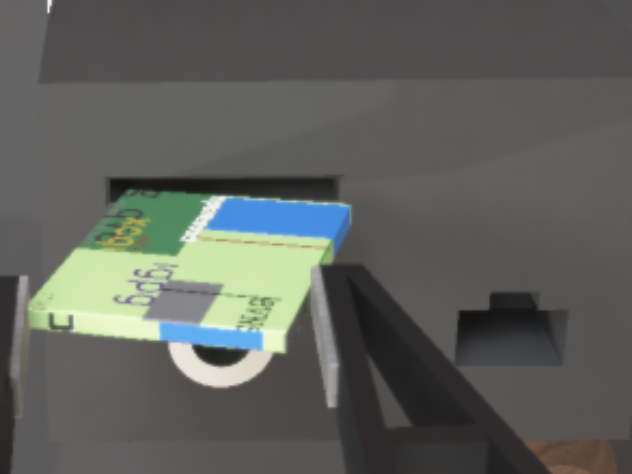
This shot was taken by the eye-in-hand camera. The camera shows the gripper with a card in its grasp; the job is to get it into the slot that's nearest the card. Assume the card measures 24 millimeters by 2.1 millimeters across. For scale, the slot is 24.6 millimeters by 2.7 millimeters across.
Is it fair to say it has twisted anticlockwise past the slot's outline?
Yes
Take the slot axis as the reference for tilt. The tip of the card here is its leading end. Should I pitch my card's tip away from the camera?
No.
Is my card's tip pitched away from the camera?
Yes.
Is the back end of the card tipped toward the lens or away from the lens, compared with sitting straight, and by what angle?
Toward the lens, 4°
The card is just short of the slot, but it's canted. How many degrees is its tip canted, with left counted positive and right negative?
-17°
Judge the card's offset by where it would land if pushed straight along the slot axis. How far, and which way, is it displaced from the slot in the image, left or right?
1.1 mm right
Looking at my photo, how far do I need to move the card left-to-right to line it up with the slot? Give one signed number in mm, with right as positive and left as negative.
-1.1 mm
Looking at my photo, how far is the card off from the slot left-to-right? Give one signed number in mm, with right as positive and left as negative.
+1.1 mm
